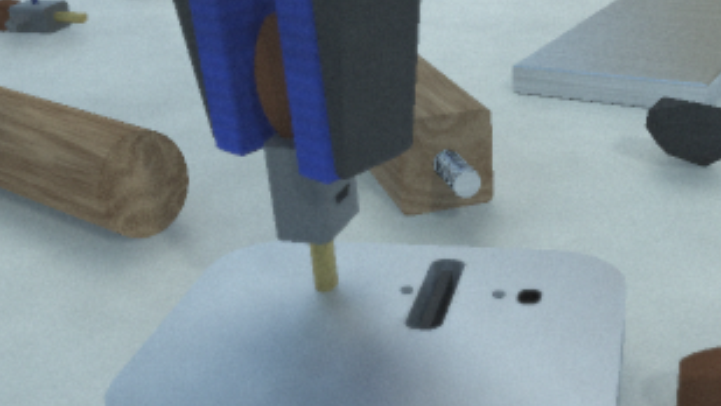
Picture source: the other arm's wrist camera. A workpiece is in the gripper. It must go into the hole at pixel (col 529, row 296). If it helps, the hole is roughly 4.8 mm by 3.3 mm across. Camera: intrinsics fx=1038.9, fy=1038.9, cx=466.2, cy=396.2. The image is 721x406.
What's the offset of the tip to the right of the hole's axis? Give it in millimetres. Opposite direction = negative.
-31.1

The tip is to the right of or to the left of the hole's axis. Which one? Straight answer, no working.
Left

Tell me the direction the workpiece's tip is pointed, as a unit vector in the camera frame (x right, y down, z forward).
[0.04, 0.84, 0.55]

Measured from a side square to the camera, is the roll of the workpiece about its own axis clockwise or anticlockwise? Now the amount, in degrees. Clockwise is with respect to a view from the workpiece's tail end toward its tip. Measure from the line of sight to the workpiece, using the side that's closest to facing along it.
Can't tell exactly from this view: probably between 32° clockwise and 5° anticlockwise. I'd look again from closer, or from another side.

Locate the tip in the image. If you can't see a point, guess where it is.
x=327, y=285

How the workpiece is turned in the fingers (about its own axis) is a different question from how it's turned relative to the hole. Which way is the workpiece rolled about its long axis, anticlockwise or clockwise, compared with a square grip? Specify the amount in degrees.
Can't tell exactly from this view: probably between 11° anticlockwise and 48° anticlockwise. I'd look again from closer, or from another side.

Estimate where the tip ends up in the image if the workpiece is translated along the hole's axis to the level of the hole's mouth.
x=327, y=286

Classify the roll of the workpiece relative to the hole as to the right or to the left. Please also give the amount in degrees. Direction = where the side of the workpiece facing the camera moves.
Can't tell exactly from this view: somewhere between 23° left and 15° right. A closer look or another angle would help.

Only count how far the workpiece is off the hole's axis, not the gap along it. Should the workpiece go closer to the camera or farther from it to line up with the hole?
Closer

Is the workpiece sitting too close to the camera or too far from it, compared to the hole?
Too far

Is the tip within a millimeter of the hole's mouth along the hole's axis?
Yes

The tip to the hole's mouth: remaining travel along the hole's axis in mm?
0.2 mm

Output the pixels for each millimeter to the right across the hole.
6.5

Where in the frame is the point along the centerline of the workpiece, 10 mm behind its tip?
x=319, y=227

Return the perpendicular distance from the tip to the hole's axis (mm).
32.0
